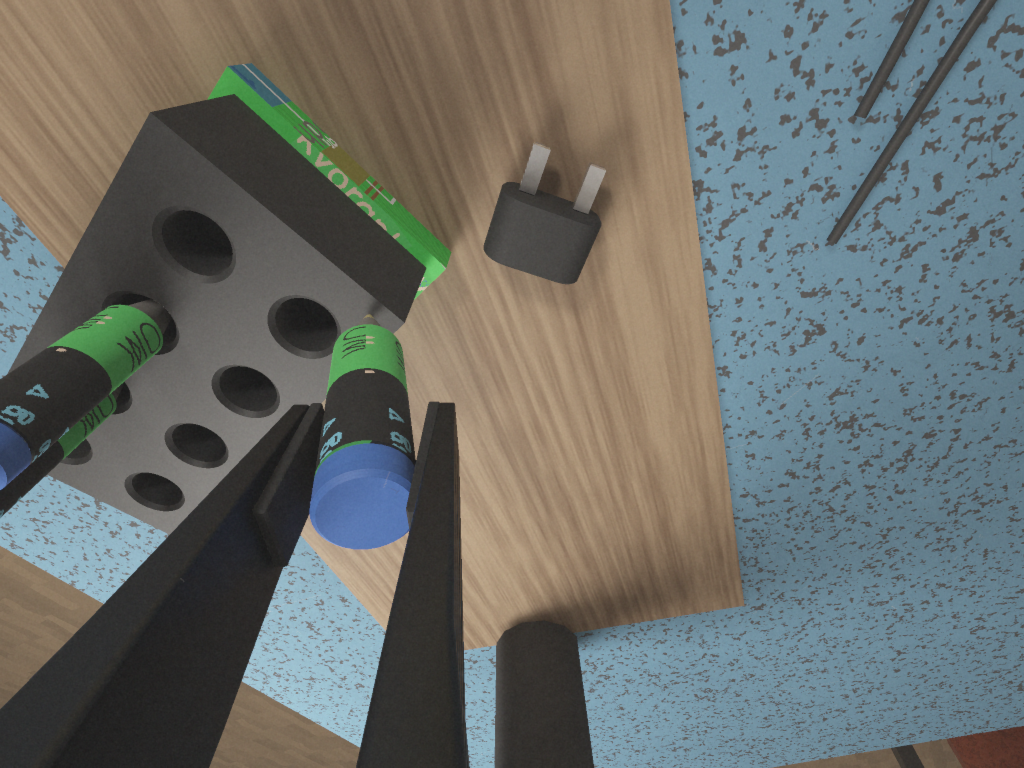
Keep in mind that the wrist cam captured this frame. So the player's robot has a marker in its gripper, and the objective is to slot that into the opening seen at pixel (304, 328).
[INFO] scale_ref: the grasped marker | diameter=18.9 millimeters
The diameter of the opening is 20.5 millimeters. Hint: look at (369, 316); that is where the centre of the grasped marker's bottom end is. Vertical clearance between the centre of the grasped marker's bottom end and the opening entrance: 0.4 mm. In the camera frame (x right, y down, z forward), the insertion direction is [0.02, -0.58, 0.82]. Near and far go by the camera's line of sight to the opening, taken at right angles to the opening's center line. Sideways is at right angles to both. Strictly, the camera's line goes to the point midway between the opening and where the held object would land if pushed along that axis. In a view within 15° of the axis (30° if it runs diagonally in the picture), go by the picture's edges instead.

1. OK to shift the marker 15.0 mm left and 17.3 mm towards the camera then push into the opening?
No. That move goes the wrong way. Tilt the marker's back end 9° left and 13° away from the camera, pivoting on its leading end. Shift the marker 15.0 mm left and 17.3 mm away from the camera. Then slide it straight in.

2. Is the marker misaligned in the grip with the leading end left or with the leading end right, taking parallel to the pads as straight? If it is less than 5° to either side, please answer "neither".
Left
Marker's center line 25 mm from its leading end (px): (368, 350)
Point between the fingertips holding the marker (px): (380, 427)
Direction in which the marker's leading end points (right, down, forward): [-0.23, -0.49, 0.84]
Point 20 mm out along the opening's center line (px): (281, 360)
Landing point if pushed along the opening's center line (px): (369, 316)
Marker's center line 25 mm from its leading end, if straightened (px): (347, 357)
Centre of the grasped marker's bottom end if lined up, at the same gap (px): (304, 328)
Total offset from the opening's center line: 22.9 mm
